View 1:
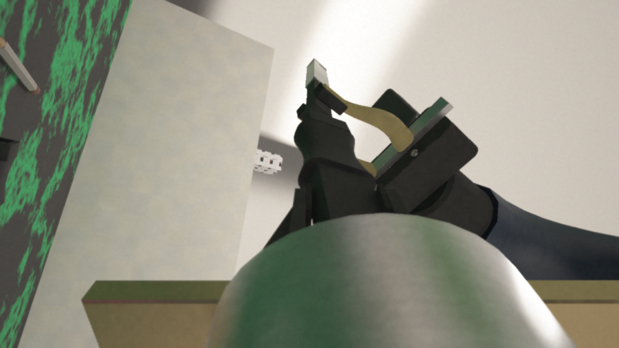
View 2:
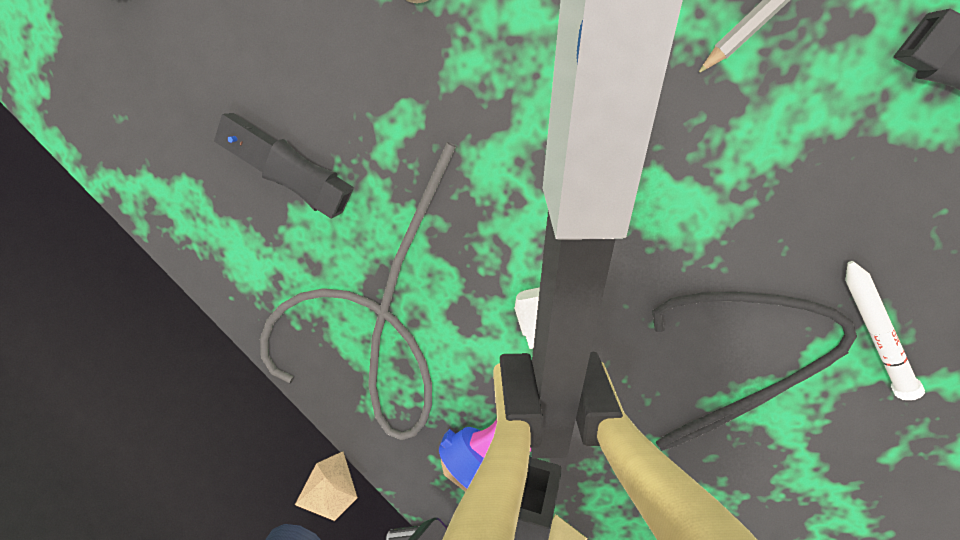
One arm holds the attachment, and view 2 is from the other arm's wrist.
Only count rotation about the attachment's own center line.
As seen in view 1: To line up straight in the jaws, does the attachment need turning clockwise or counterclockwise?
Counterclockwise
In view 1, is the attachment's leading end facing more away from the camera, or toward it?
Away
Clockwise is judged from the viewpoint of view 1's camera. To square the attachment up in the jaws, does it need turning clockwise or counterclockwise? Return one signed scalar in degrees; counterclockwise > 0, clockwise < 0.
21
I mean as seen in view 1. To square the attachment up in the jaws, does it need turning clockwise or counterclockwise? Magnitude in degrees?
Counterclockwise, 21°
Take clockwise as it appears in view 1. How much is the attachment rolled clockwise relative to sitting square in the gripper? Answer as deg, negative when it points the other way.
21
